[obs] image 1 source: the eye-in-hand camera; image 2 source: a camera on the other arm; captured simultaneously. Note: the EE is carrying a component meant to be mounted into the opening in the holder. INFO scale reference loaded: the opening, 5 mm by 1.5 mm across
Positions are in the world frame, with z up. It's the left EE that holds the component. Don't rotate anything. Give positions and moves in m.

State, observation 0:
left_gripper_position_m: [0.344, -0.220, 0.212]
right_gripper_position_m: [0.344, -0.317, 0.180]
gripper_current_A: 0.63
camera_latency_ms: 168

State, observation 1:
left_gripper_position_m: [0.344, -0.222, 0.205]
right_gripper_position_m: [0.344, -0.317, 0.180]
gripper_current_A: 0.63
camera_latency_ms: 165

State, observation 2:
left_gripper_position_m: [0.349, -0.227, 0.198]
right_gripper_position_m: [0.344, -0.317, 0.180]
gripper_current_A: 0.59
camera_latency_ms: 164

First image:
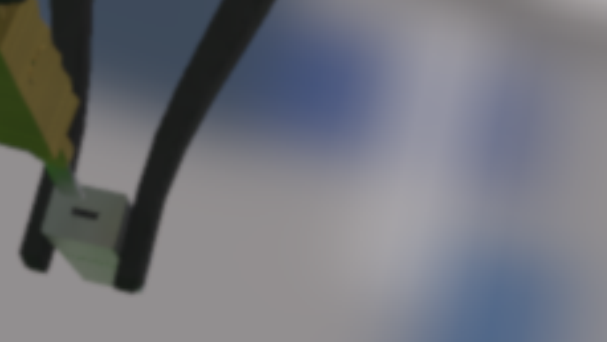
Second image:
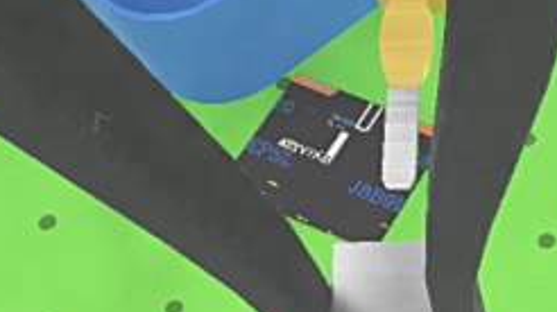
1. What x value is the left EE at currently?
0.349
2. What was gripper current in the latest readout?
0.59 A
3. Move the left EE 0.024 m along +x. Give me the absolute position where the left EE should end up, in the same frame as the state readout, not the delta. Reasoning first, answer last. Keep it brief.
Now at [0.349, -0.227, 0.198]
Move by [0.024, 0.000, 0.000]
x: 0.349 + 0.024 = 0.373
y: -0.227 + 0.000 = -0.227
z: 0.198 + 0.000 = 0.198
Final answer: [0.373, -0.227, 0.198]
